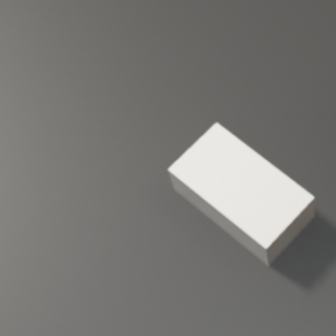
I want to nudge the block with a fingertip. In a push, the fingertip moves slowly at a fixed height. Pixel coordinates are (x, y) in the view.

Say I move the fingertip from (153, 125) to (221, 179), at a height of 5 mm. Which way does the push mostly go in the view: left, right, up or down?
right

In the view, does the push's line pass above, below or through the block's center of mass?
Through it

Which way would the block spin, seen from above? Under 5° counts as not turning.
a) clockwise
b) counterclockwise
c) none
c
